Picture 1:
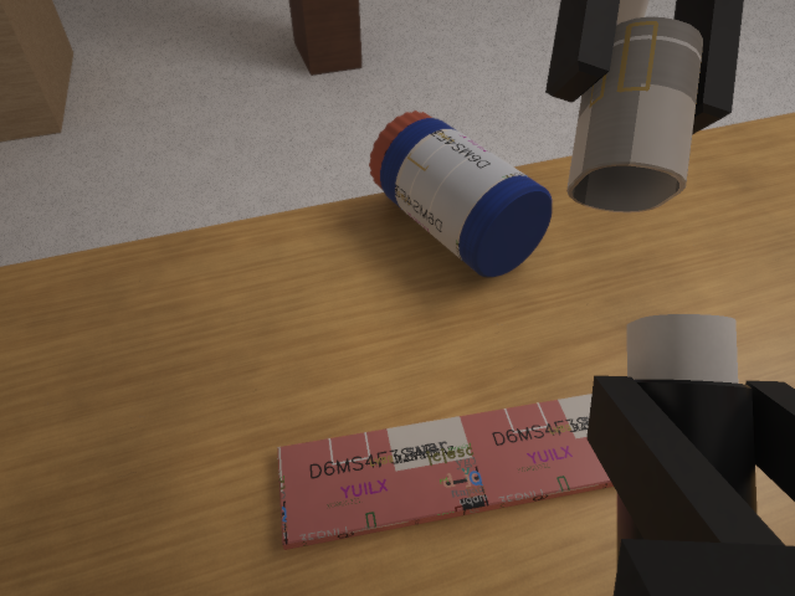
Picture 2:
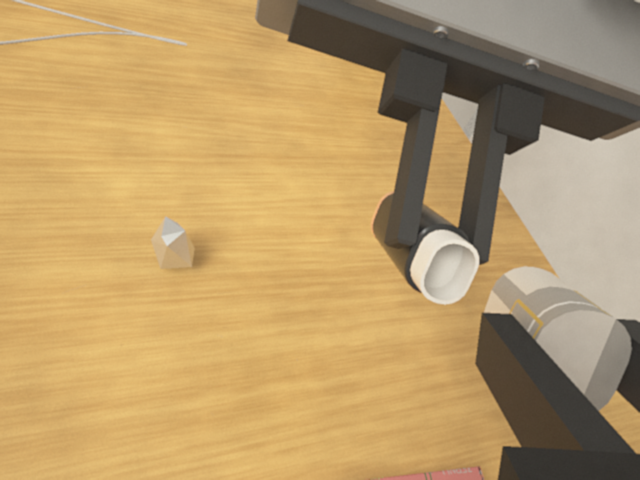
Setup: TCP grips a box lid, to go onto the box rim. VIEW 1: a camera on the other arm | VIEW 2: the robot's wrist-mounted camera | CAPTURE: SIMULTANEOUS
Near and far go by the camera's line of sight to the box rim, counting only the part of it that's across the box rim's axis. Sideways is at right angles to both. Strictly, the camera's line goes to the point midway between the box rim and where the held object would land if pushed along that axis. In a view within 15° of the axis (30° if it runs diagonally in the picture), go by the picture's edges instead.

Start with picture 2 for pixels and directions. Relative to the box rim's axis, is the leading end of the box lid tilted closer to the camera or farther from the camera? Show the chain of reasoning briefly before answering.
If it were straight, the box lid would be seen about 37° from end-on
It's seen about 30° from end-on
Its tail end leans 37 - 30 = 7° closer to the camera, so its leading end points farther from the camera
Answer: Farther
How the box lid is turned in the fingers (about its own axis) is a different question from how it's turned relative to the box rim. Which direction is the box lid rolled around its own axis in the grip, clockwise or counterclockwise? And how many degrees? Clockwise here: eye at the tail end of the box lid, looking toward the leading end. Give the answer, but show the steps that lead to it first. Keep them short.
Across its leading end, its midline runs from [507, 351] to [537, 267]
Square in the fingers, that would run from [515, 353] to [528, 266]
So it's rolled about 11° clockwise
Answer: Clockwise, 11°
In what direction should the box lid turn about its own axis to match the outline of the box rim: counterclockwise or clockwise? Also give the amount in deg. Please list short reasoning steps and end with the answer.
Across its leading end, its midline runs from [507, 351] to [537, 267]
Matched to the box rim, that would run from [501, 350] to [543, 269]
So it's rolled about 7° counterclockwise
Answer: Clockwise, 7°
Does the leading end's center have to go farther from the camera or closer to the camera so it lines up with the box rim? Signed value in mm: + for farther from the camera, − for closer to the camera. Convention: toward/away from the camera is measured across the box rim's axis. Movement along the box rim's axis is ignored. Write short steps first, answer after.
Picture 2: leading end at [522, 310], box rim at [449, 272]
Picture 1: leading end at [622, 190], box rim at [678, 323]
Let g be the gap along the axis, d the offset away from picture 2's camera, and s the offset downward in picture 2
s ≈ -5.7 mm
In picture 2 it looks 19.2 mm out along the axis: 0.48 g + 0.88 d + 0.04 s = 19.2
In picture 1 it looks 25.0 mm out along the axis: 0.99 g - 0.14 s = 25.0
Solving: g = 24.4 mm, d = 8.7 mm
Answer: -8.7
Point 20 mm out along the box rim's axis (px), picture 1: [675, 218]
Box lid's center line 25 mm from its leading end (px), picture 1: [639, 71]
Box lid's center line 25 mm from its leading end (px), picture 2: [568, 359]
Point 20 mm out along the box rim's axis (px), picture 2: [476, 299]
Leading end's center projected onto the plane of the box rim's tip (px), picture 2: [482, 276]
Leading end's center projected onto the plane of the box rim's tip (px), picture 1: [623, 318]
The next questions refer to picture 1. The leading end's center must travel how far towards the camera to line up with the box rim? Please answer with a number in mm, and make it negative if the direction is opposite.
-5.2
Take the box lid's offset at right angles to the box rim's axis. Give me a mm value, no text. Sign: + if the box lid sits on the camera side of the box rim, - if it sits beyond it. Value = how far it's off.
5.2
